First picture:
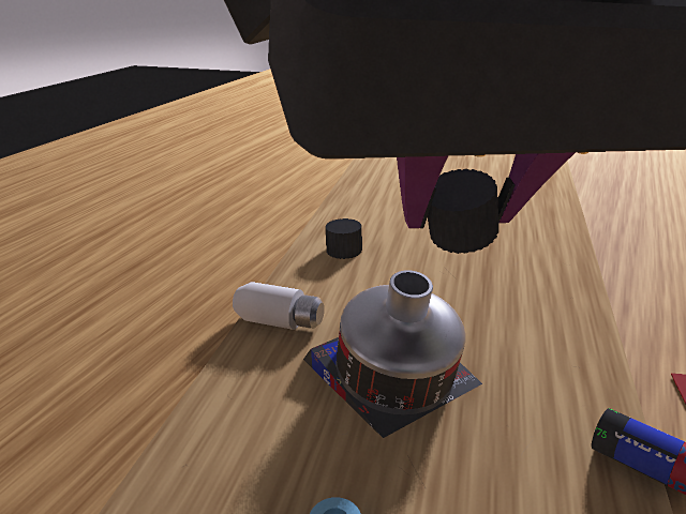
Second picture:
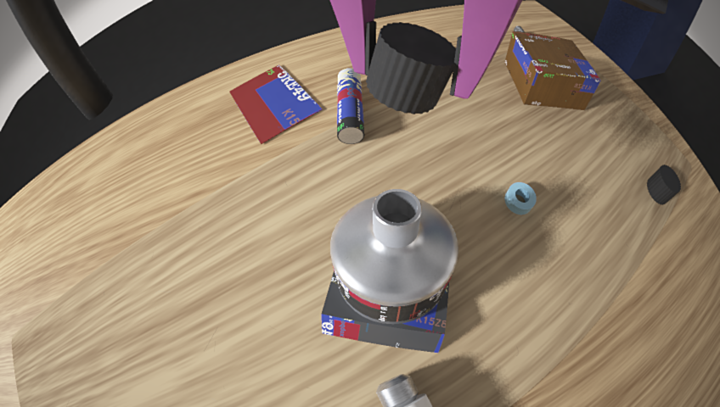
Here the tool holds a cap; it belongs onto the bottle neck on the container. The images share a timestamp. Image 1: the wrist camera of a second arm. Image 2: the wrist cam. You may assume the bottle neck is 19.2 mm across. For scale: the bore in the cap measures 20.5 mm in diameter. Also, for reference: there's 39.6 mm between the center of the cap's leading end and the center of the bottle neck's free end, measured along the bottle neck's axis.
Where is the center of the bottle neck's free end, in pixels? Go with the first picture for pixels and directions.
x=411, y=283
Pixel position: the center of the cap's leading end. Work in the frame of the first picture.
x=463, y=230
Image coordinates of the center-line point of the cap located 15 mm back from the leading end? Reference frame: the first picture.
x=460, y=199
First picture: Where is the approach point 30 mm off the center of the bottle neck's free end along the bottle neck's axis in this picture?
x=422, y=227
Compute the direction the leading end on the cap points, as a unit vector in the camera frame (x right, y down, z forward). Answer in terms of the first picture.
[0.21, 0.74, 0.64]
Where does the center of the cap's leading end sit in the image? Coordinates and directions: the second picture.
x=402, y=88
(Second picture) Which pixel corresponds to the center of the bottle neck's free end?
x=397, y=206
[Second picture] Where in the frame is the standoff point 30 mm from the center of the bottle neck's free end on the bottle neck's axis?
x=400, y=145
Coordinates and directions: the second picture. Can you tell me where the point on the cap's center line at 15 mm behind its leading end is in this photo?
x=416, y=53
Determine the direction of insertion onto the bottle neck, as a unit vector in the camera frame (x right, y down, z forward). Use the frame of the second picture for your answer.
[0.05, 0.64, 0.76]
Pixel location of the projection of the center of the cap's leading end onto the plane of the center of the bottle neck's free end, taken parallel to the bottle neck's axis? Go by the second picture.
x=398, y=171
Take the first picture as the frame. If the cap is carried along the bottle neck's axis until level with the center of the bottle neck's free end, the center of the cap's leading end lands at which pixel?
x=444, y=308
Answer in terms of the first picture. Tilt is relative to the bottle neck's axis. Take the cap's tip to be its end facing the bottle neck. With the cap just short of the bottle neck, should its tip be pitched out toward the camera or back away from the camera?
Out toward the camera
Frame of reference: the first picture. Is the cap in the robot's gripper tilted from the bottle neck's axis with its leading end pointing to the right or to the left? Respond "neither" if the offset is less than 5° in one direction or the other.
Right
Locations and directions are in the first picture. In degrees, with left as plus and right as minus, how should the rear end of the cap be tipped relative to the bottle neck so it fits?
-15°
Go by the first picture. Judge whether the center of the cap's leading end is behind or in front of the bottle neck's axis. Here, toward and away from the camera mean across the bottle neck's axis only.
In front
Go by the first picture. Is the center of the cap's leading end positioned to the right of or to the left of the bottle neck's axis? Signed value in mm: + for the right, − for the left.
15.9
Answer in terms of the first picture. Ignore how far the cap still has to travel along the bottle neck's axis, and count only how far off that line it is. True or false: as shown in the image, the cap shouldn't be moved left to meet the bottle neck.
False
